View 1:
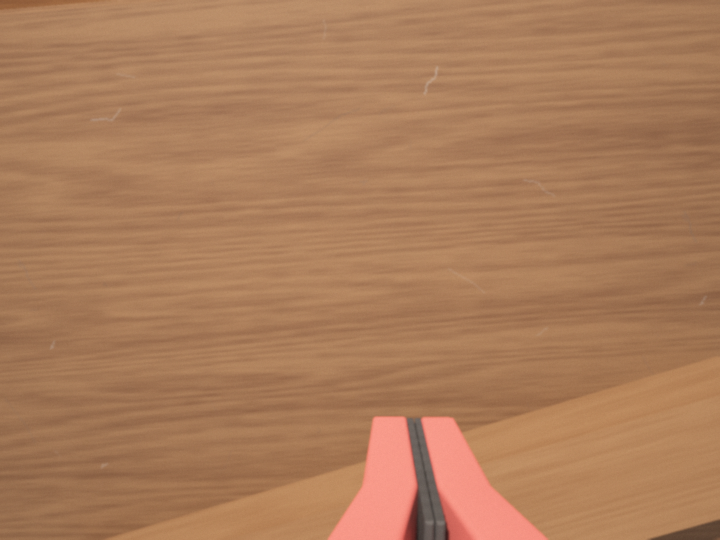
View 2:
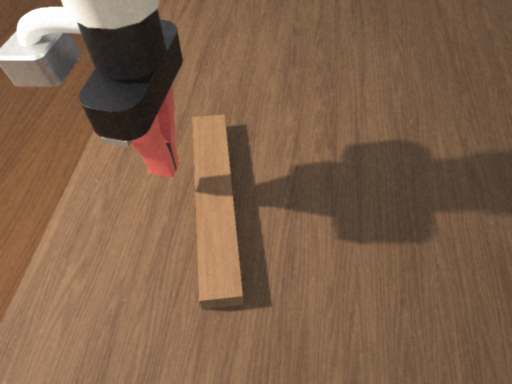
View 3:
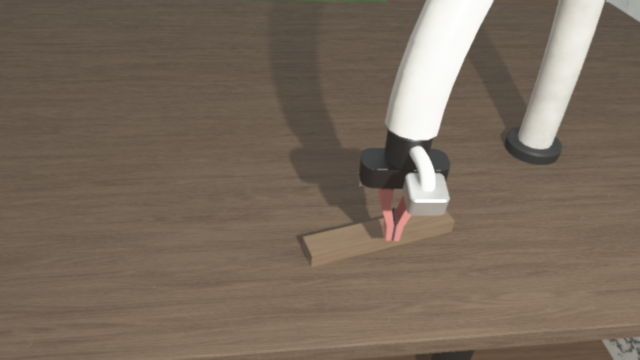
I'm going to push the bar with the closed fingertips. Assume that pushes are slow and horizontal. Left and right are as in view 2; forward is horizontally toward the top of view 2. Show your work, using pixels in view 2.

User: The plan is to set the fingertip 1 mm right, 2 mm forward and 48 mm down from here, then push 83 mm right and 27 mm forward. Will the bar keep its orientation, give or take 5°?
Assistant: Center of mass: (214, 199)
Path: (175, 196) to (258, 174)
Looking along the push, its line passes 19 mm left of the center of mass.
Pushing on the left turns it clockwise.
Answer: No.
